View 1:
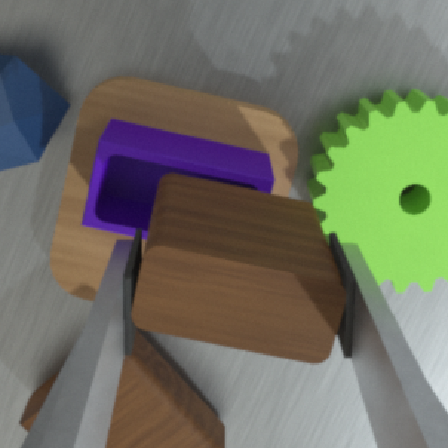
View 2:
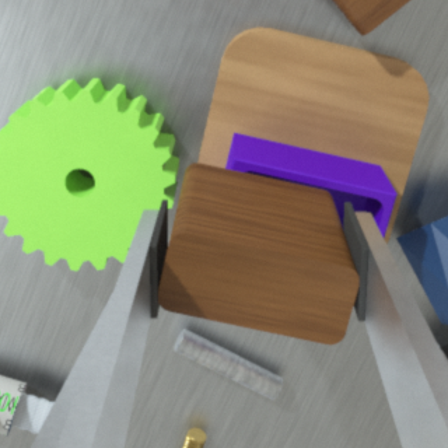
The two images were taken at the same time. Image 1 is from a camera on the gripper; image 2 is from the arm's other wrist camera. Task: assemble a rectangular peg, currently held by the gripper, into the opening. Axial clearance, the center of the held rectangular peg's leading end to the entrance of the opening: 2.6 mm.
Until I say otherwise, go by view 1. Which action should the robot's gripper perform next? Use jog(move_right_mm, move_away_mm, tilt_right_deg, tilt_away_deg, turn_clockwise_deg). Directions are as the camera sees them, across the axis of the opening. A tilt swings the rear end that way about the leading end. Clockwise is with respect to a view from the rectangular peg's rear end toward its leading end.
jog(-12.6, -2.7, 0, 0, 0)

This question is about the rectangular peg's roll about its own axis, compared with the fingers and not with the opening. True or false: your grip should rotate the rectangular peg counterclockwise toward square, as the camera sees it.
True
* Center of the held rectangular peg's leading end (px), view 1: (232, 220)
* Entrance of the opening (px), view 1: (177, 203)
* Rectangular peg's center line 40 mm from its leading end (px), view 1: (238, 303)
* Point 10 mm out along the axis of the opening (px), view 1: (175, 218)
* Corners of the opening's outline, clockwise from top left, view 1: (106, 151), (263, 187), (246, 253), (91, 219)
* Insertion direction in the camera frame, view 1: [0.00, -0.20, 0.98]
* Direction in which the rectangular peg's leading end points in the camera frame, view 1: [-0.01, -0.21, 0.98]
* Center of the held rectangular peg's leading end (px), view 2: (254, 207)
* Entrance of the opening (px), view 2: (305, 215)
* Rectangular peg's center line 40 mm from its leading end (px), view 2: (258, 287)
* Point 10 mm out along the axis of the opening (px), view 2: (309, 232)
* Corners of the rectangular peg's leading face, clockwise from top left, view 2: (187, 160), (335, 192), (319, 253), (173, 222)
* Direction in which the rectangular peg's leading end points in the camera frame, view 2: [0.00, -0.19, 0.98]
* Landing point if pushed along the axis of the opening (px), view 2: (253, 203)
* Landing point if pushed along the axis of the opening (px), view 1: (232, 216)
